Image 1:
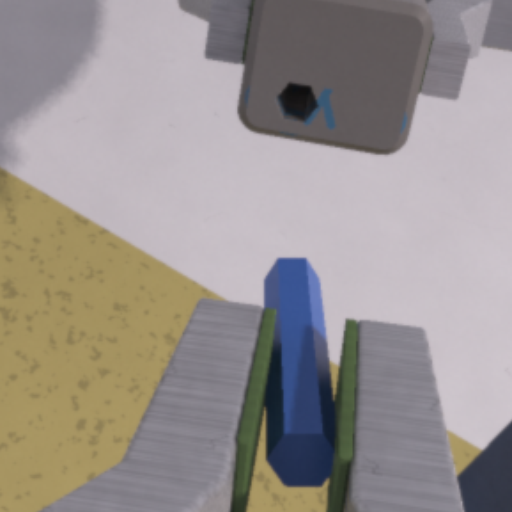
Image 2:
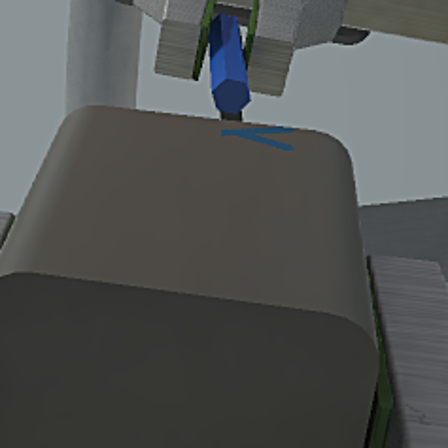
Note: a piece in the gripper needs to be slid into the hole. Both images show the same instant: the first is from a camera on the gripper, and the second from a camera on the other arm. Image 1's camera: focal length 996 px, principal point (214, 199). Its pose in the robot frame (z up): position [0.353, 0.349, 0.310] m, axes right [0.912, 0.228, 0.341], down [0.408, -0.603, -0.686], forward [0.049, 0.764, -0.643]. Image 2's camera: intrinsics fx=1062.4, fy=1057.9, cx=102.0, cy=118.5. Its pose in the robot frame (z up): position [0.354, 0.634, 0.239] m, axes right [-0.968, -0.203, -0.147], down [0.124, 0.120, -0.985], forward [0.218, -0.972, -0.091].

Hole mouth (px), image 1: (296, 102)
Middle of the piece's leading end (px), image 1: (291, 279)
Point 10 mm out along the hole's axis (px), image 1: (294, 119)
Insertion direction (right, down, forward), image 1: [0.12, -0.38, 0.92]
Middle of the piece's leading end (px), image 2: (231, 96)
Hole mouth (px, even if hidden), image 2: (235, 281)
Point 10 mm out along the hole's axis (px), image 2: (238, 240)
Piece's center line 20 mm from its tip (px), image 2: (227, 57)
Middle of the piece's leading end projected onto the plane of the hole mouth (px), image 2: (207, 299)
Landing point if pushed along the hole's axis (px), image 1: (309, 120)
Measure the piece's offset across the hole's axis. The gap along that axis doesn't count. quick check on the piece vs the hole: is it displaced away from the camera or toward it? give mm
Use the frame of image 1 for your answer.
away from the camera, 3.3 mm
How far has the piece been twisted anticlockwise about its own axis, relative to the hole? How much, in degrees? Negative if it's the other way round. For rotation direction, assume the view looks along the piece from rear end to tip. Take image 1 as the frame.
10
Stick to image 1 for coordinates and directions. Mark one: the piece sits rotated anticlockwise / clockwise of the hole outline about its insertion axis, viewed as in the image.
anticlockwise
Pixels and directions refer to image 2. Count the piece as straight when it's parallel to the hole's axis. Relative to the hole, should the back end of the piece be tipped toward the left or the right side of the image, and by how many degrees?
Toward the right side, 5 degrees
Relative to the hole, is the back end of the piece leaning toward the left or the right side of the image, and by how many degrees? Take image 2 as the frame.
Toward the left side, 5 degrees
